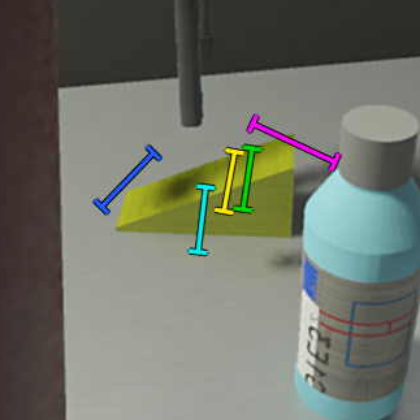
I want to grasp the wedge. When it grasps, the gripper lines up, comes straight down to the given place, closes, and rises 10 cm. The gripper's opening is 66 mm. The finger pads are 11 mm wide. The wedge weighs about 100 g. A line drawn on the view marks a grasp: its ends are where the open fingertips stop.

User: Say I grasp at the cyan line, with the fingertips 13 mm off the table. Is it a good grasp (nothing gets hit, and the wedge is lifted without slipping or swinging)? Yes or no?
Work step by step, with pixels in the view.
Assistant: Open fingertips: [198, 252] and [205, 187]
Way in: a finger hits the wedge at [213, 166].
Answer: No
